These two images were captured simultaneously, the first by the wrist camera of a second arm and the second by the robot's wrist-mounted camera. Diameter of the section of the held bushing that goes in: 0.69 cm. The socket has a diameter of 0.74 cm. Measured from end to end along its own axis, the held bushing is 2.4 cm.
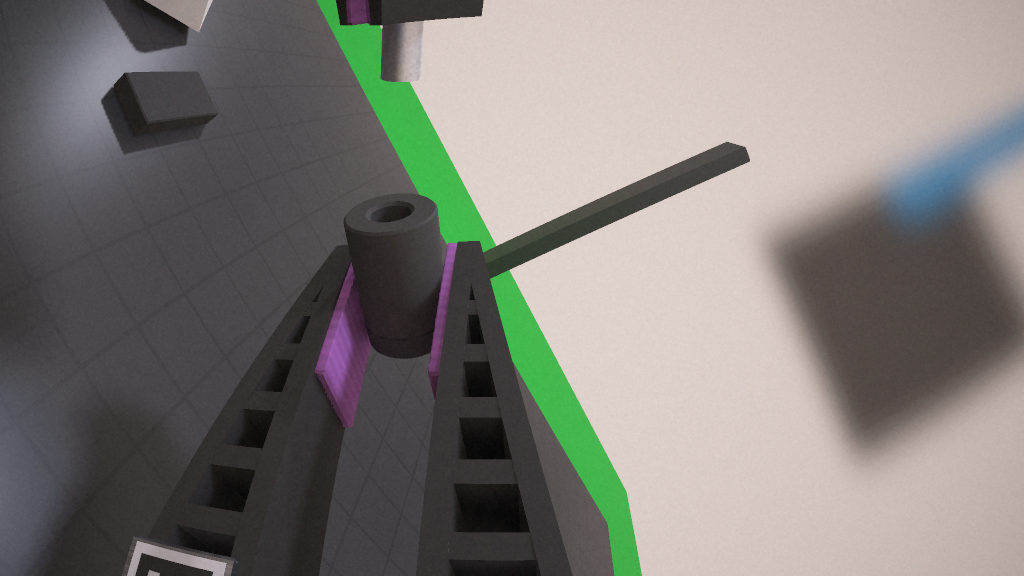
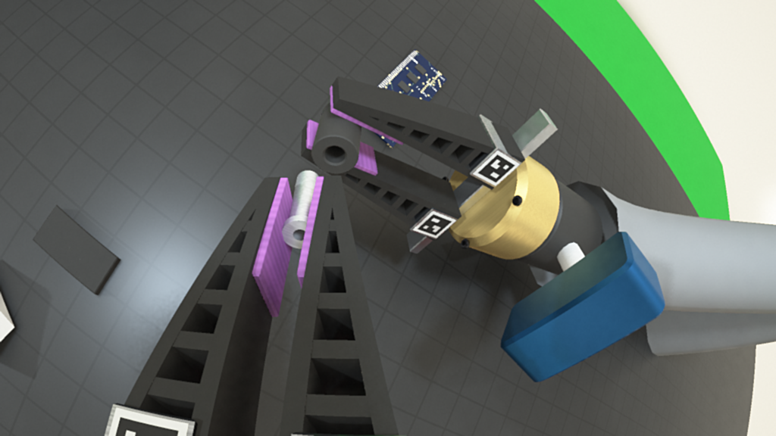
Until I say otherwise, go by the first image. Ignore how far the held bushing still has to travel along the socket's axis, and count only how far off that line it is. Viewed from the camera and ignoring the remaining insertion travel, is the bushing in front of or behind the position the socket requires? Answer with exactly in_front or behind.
behind
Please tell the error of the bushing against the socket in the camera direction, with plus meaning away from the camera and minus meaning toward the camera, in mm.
+7.1 mm
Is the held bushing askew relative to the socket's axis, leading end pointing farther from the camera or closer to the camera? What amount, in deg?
2° farther
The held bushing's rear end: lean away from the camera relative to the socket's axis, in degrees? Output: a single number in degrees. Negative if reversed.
-2
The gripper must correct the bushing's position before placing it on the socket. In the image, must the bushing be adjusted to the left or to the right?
To the left
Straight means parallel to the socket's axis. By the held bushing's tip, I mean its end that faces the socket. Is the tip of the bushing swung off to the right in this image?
No.
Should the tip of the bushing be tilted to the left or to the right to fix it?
The tip should be tilted to the right.
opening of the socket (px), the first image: (390, 211)
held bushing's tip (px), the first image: (400, 78)
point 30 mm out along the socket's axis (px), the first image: (369, 35)
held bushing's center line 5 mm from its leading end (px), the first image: (401, 49)
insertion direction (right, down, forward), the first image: [0.02, 0.83, 0.56]
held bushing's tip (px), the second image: (308, 180)
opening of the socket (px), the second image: (334, 155)
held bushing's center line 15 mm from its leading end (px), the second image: (303, 212)
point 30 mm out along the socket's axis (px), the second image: (324, 216)
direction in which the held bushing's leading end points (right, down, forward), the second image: [-0.09, -0.63, 0.77]
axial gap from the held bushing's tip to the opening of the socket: 21.5 mm
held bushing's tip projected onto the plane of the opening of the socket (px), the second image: (318, 140)
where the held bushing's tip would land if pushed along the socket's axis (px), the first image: (412, 192)
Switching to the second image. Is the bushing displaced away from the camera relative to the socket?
No
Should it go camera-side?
No.
